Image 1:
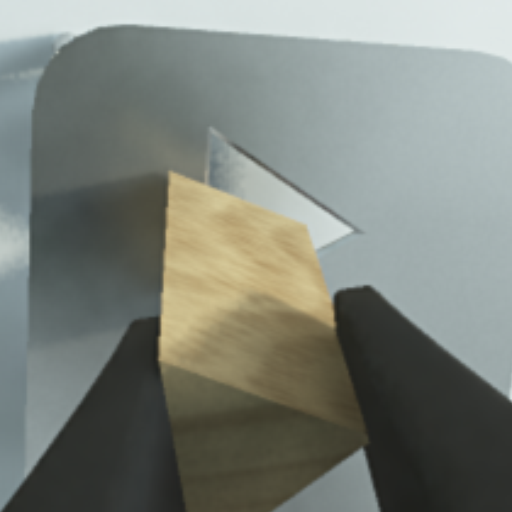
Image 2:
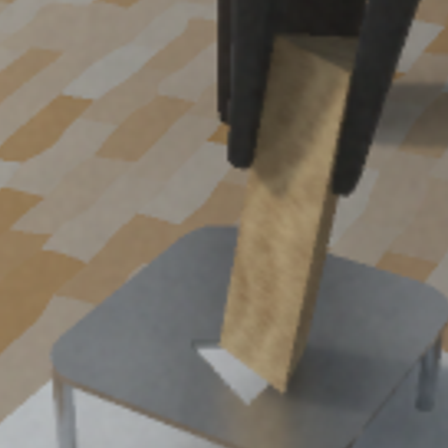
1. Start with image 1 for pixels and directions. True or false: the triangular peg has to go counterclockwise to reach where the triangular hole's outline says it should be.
False.
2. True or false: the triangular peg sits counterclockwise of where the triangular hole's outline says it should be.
True.
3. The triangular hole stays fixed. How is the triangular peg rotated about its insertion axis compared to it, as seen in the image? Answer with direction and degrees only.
counterclockwise 13 degrees
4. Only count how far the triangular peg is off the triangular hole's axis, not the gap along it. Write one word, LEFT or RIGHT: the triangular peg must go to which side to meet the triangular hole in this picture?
RIGHT
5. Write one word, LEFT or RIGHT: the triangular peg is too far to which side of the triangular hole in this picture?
LEFT
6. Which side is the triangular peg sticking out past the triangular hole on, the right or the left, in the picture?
left
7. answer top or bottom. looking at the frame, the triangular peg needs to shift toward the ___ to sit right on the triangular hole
top
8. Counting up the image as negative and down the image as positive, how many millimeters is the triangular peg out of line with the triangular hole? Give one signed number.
+0.9 mm
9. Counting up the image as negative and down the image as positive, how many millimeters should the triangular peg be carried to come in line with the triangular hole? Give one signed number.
-0.9 mm
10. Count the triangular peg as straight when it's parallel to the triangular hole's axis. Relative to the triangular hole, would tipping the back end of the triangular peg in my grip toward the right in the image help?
Yes
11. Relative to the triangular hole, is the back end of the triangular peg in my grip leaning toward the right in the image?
No
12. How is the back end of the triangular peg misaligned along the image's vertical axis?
Tilted down
